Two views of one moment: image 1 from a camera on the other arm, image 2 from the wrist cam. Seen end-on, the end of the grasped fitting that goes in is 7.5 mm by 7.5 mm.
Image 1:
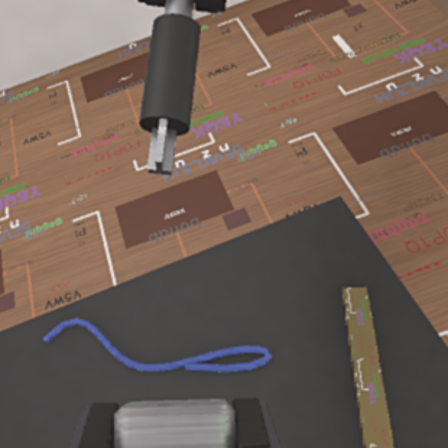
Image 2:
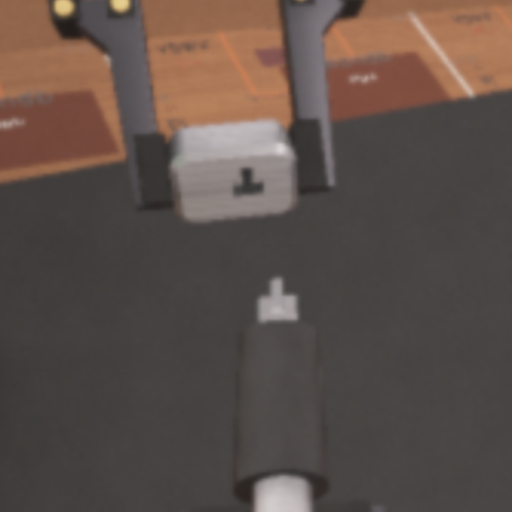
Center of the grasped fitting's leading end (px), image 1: (159, 168)
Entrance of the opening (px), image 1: (164, 404)
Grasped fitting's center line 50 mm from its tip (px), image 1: (176, 29)
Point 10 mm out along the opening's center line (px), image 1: (163, 370)
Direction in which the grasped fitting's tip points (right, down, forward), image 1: [-0.09, 0.97, -0.21]
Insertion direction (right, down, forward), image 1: [0.03, 0.99, -0.13]
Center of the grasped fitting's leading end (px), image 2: (277, 292)
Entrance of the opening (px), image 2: (247, 181)
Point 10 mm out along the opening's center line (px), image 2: (251, 198)
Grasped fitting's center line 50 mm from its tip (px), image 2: (281, 483)
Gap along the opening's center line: 70.2 mm
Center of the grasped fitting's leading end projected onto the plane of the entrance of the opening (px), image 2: (243, 150)
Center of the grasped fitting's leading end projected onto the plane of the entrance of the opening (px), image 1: (162, 408)
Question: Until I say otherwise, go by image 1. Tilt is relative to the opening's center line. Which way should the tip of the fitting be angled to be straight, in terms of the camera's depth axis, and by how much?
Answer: Away from the camera, 4°
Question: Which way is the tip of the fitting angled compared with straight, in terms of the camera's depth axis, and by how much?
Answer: Toward the camera, 4°
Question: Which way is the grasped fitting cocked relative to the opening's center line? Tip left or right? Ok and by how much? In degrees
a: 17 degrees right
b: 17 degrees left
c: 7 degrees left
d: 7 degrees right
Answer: c
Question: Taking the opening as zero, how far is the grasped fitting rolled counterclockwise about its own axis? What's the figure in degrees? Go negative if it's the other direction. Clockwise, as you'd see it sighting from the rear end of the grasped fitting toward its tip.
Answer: 0
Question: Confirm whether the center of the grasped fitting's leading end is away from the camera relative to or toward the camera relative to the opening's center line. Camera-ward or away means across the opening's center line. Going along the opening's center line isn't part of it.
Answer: Toward
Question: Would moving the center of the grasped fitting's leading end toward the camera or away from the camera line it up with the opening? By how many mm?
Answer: Away, 9.4 mm
